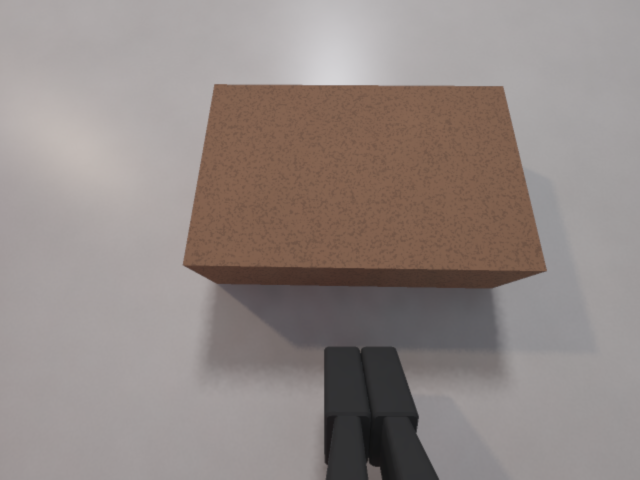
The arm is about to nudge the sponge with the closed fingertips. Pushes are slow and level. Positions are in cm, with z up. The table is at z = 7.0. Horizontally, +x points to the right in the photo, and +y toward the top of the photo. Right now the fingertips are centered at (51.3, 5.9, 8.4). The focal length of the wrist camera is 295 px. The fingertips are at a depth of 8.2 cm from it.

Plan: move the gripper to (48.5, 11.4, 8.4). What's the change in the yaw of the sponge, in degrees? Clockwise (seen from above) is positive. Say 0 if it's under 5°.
30

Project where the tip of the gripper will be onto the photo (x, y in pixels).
(272, 193)

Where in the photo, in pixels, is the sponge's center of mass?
(355, 188)
